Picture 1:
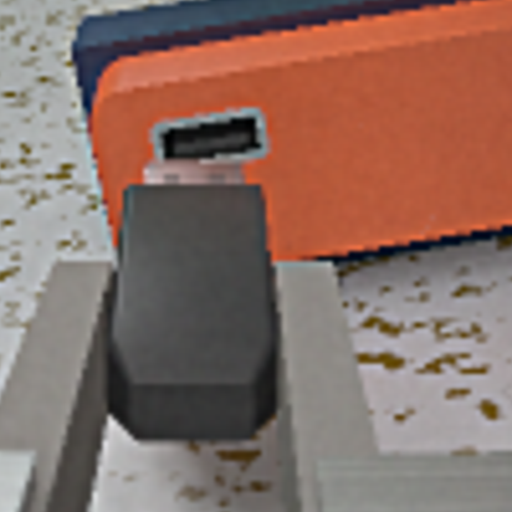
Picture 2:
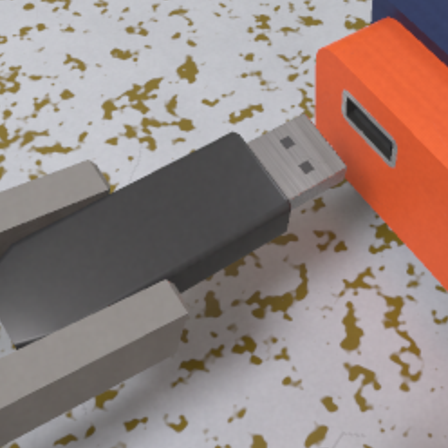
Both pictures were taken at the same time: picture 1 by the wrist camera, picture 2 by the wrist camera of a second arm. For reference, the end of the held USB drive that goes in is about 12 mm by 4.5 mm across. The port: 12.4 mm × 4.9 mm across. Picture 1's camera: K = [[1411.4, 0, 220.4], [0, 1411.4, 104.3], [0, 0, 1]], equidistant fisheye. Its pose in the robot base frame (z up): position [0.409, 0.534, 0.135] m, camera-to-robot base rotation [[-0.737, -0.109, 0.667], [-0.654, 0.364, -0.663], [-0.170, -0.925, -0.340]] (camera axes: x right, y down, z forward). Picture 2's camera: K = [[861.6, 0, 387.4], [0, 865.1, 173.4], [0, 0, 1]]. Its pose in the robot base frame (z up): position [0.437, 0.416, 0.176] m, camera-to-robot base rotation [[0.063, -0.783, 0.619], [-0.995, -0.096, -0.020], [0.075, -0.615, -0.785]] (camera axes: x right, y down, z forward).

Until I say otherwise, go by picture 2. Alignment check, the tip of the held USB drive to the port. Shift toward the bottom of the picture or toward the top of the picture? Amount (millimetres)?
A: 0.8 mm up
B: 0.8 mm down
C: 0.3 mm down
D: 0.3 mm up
B
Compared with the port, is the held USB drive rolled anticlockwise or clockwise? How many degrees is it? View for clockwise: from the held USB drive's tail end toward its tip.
10° clockwise
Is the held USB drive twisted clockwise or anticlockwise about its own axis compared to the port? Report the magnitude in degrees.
10° clockwise
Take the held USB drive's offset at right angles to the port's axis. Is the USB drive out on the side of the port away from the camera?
Yes
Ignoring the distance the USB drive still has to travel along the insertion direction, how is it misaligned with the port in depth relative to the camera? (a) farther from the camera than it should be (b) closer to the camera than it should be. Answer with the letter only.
a
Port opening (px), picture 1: (210, 140)
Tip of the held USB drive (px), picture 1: (194, 177)
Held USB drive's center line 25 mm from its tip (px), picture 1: (193, 268)
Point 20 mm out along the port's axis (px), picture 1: (208, 204)
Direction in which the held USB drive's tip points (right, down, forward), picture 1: [-0.01, -0.34, 0.94]
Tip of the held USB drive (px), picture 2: (324, 146)
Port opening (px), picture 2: (368, 128)
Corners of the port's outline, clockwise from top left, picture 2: (346, 95), (393, 143), (390, 162), (345, 115)
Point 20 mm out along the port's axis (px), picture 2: (264, 184)
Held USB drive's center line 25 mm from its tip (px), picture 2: (189, 220)
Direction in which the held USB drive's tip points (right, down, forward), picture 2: [0.78, -0.46, 0.43]
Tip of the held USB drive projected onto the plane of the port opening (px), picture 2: (360, 127)
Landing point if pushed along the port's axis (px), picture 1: (195, 155)
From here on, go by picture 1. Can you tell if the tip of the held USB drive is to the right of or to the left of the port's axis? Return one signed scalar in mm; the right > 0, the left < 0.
-1.8
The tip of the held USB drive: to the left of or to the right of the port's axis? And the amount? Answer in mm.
1.8 mm left
